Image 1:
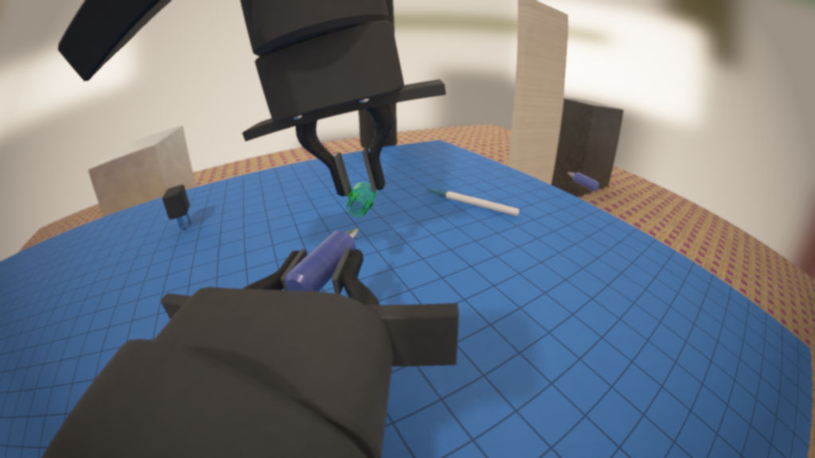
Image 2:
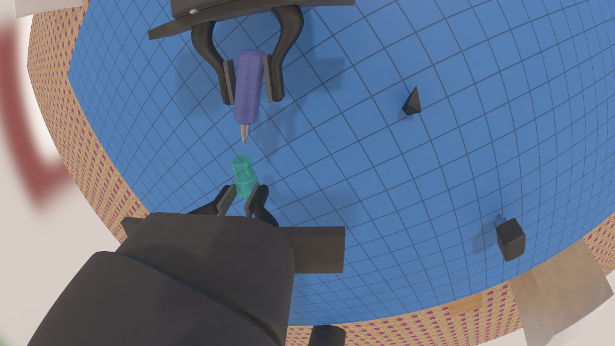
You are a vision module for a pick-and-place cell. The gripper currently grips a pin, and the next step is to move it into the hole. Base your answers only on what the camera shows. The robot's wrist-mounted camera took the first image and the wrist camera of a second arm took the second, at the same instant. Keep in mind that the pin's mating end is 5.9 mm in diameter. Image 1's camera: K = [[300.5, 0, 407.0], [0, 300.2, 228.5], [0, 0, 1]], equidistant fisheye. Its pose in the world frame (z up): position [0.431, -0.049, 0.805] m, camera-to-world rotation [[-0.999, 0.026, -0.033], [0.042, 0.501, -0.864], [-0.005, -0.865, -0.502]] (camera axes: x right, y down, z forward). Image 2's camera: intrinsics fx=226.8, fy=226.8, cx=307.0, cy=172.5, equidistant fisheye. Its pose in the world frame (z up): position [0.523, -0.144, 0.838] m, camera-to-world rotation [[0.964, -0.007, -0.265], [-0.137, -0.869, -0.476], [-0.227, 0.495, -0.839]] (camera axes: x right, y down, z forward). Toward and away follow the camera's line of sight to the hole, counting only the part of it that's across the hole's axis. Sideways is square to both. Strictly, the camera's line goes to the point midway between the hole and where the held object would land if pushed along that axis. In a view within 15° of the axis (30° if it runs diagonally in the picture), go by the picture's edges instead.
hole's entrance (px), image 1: (357, 207)
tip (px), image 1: (358, 228)
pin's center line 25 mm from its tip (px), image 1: (334, 251)
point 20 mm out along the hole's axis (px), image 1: (349, 223)
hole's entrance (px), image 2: (240, 159)
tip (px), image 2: (244, 144)
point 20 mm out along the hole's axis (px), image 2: (232, 128)
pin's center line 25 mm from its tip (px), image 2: (246, 105)
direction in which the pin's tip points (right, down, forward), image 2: [-0.19, 0.79, 0.58]
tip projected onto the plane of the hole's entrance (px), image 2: (245, 151)
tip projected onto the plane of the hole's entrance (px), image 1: (360, 224)

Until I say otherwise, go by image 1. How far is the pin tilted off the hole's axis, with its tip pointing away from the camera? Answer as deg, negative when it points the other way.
-9

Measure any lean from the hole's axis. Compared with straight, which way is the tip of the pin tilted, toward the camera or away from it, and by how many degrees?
Toward the camera, 9°

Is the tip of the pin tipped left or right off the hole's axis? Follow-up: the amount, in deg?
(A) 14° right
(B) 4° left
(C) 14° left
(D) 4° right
A

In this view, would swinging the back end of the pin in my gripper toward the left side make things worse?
Yes

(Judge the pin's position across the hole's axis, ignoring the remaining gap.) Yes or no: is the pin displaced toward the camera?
No

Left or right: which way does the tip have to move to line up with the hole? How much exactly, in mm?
5 mm left
